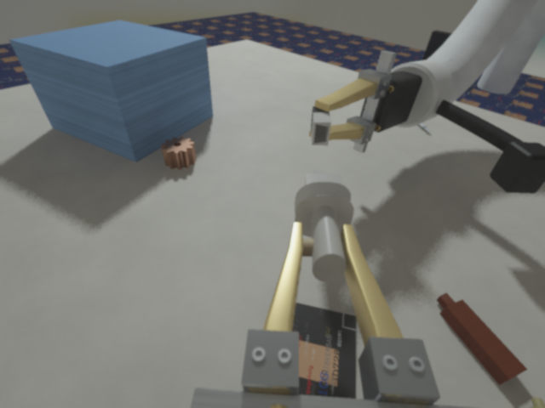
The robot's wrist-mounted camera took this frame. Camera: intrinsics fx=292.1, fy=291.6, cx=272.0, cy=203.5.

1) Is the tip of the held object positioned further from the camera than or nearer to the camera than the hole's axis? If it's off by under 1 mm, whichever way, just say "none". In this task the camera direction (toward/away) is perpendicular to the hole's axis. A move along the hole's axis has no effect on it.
further
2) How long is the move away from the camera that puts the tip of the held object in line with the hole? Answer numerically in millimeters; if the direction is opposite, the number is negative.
-4.9
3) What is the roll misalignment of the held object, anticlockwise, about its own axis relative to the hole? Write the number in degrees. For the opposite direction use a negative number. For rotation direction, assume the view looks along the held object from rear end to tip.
0
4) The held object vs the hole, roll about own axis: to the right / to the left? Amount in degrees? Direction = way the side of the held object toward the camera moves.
0°
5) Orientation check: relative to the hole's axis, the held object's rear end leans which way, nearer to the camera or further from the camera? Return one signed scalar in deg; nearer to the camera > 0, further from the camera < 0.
-2
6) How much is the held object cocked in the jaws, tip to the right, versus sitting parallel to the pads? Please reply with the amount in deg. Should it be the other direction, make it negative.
-1
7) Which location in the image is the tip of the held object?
(319, 177)
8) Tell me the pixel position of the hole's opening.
(321, 134)
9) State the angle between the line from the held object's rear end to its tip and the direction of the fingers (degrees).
3
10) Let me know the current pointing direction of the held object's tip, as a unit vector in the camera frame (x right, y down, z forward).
[0.04, -0.70, 0.71]
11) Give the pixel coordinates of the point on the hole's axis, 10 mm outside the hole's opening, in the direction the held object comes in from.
(322, 141)
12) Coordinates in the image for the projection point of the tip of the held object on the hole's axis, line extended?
(325, 170)
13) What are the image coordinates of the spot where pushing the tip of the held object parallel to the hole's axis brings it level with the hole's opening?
(315, 141)
